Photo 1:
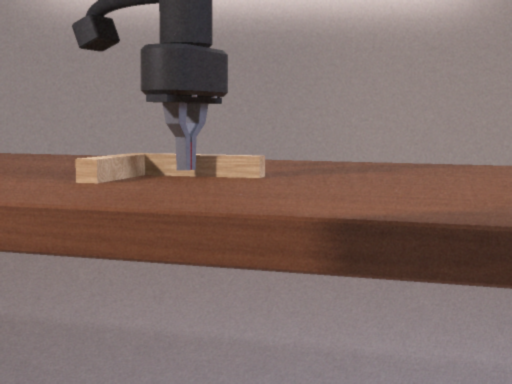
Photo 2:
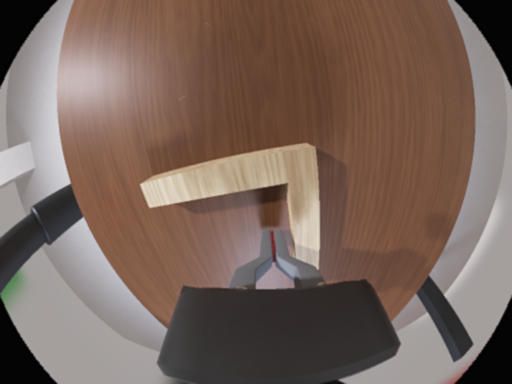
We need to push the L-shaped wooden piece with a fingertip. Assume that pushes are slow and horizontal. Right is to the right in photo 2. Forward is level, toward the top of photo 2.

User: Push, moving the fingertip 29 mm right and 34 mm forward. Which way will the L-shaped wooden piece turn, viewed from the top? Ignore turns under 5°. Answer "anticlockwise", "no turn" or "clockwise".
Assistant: anticlockwise

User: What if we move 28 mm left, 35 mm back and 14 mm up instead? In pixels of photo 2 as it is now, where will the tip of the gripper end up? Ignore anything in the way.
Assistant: [235, 278]
